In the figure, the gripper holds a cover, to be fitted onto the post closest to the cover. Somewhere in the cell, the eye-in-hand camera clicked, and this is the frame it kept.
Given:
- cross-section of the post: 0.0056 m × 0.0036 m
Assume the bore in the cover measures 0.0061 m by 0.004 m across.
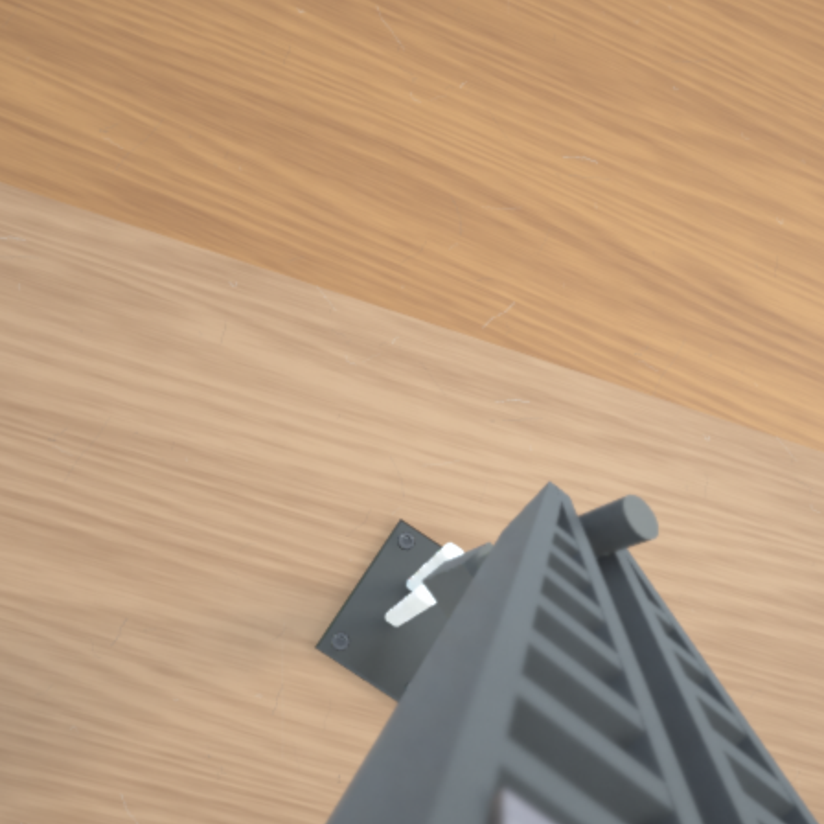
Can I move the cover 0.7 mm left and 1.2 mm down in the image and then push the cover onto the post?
No. That move goes the wrong way. Swing the cover's tail end 15 deg left and 3 deg down in the image, pivoting on its leading end. Turn it 19 deg counterclockwise, as seen from its tail end. Move the cover 0.7 mm left and 1.2 mm up in the image. Then guide it straight on.
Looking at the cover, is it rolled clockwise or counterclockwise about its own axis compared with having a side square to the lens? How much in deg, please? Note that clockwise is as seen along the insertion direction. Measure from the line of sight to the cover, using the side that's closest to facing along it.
Counterclockwise, 18 deg
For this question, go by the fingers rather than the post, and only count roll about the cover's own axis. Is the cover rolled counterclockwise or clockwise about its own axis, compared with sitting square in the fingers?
Clockwise
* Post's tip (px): (427, 594)
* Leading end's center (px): (446, 589)
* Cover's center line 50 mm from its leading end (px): (574, 541)
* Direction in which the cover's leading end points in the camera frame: [-0.44, 0.28, 0.85]
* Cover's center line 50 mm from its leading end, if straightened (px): (503, 551)
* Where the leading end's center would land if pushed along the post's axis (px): (430, 599)
